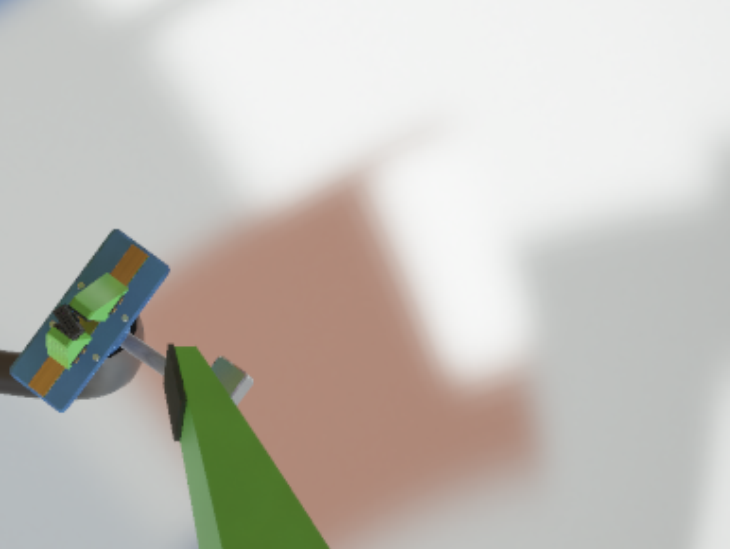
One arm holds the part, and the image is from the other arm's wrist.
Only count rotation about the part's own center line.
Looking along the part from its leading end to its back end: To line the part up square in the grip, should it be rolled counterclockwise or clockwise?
Counterclockwise
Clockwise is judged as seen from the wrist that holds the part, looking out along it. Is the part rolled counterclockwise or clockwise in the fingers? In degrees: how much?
Counterclockwise, 18°
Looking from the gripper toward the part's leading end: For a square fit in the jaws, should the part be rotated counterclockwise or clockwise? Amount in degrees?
Clockwise, 18°
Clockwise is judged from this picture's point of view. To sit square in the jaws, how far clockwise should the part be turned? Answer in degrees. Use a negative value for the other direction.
-18
